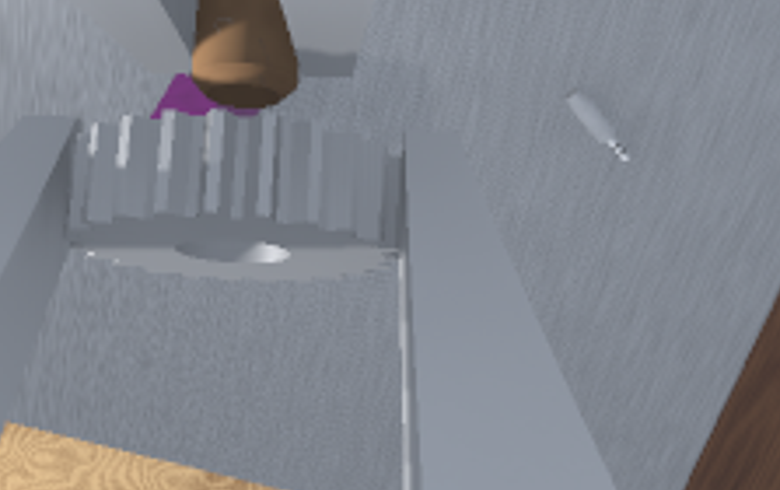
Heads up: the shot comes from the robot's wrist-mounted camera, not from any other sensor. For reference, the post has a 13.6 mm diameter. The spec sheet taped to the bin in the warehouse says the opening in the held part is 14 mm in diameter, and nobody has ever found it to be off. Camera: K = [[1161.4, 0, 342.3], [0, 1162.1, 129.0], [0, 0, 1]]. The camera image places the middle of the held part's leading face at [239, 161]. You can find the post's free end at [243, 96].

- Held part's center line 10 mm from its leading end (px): [233, 240]
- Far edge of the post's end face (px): [242, 108]
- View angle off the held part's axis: 74.3°
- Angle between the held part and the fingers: 42.5°
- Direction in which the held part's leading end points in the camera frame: [0.04, -0.95, 0.30]
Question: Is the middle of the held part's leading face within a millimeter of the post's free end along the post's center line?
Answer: No
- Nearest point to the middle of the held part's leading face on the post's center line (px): [239, 162]
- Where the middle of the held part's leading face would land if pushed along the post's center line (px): [243, 96]
